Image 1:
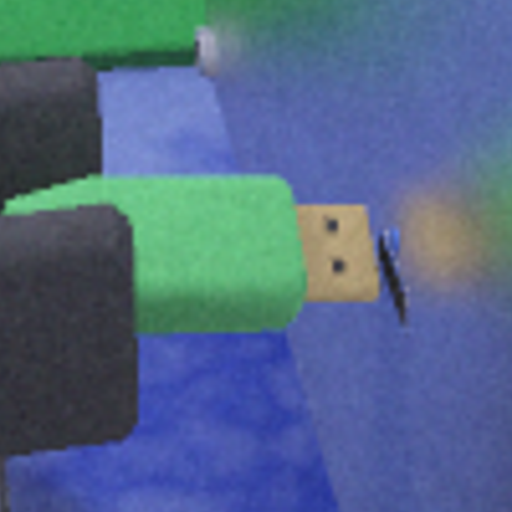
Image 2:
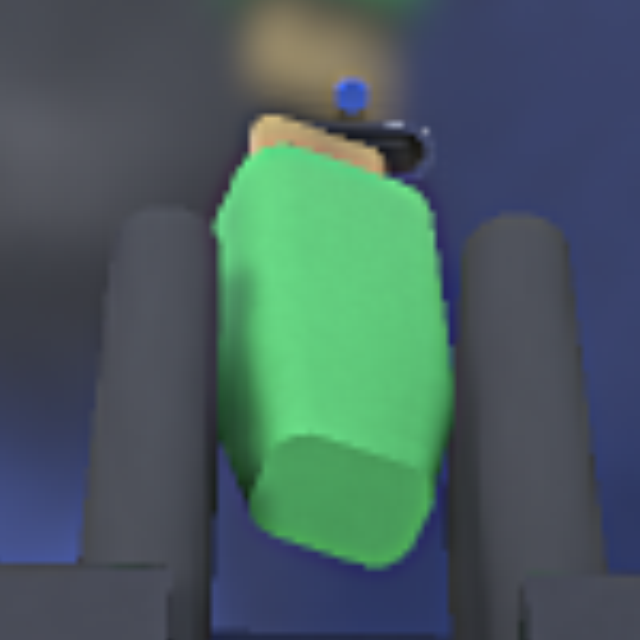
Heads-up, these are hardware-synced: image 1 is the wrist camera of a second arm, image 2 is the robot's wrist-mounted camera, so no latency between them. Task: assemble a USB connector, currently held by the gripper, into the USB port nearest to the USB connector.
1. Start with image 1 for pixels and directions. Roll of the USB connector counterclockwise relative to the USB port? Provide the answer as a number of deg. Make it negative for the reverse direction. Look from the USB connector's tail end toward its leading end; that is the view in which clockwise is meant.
-21

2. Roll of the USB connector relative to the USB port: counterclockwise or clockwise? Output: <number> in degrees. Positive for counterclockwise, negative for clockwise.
-21

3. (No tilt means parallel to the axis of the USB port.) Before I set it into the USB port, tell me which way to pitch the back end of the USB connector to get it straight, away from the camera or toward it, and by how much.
Away from the camera by 9°

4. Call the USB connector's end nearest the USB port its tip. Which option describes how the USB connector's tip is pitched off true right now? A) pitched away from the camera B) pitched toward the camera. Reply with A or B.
A

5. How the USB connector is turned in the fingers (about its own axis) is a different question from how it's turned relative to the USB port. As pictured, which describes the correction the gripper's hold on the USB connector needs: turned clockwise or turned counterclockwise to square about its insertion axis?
It needs to be turned counterclockwise.

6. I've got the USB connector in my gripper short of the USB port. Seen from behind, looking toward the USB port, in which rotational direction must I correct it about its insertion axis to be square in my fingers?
Counter-clockwise

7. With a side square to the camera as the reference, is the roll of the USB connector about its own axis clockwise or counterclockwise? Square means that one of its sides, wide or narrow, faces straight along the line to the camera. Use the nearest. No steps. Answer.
Counterclockwise

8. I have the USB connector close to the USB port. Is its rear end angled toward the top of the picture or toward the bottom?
Top
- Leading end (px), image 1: (369, 252)
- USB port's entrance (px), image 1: (393, 280)
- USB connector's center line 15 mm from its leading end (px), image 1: (187, 255)
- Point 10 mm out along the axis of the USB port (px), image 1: (269, 297)
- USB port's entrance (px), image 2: (349, 151)
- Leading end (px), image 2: (318, 148)
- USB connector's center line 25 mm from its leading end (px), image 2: (337, 443)
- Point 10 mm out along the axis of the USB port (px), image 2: (350, 282)
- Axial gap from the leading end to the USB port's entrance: 1.5 mm
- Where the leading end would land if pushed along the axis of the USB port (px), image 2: (318, 129)
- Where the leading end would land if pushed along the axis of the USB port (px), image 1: (388, 249)
